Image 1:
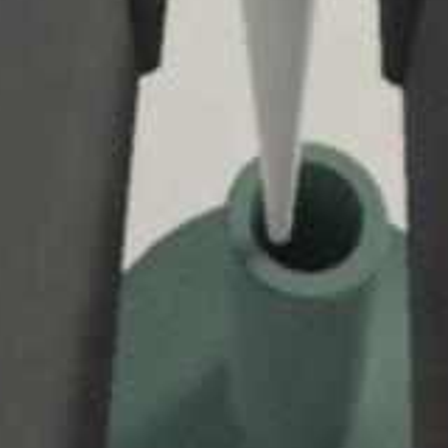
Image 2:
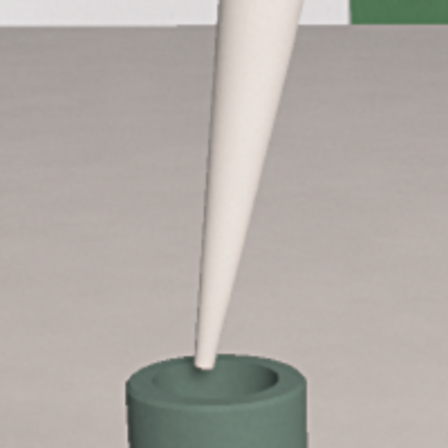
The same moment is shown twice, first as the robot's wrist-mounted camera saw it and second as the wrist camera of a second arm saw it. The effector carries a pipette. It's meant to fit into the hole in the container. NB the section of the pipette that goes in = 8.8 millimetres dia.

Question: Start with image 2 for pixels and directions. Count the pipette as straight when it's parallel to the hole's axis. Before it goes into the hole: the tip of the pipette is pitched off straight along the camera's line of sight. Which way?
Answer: Away from the lens

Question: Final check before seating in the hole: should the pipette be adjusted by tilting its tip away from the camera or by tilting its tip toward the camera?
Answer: It should be adjusted by tilting its tip 3° toward the camera.

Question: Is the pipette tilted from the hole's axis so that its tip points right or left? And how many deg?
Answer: 11° left

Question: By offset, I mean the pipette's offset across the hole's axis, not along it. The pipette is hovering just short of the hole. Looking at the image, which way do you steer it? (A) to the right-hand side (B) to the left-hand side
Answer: A

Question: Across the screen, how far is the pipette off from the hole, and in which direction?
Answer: 1.0 mm to the left

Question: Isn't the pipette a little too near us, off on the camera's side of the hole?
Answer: No
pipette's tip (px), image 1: (278, 234)
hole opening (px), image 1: (306, 215)
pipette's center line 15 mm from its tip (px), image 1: (279, 123)
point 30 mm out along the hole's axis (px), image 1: (318, 32)
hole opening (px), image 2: (216, 378)
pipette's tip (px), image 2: (203, 364)
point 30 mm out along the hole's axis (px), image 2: (202, 15)
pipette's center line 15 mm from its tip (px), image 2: (229, 198)
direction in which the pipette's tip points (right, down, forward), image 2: [-0.19, 0.87, 0.46]
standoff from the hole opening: 0.3 mm
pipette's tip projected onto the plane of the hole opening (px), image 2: (203, 368)
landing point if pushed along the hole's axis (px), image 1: (278, 235)

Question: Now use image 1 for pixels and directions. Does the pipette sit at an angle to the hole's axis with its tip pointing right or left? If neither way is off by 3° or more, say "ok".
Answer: ok
